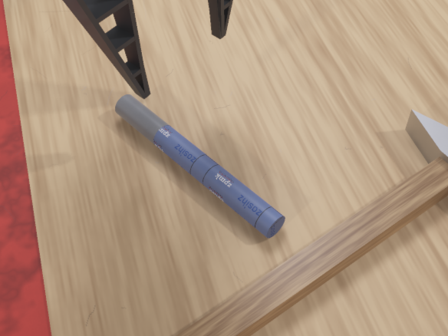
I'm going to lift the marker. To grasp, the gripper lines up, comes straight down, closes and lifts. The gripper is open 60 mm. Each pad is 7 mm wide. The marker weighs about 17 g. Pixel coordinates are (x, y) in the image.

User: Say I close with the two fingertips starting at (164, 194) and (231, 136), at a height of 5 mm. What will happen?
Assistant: It's held firmly, and lifts cleanly.
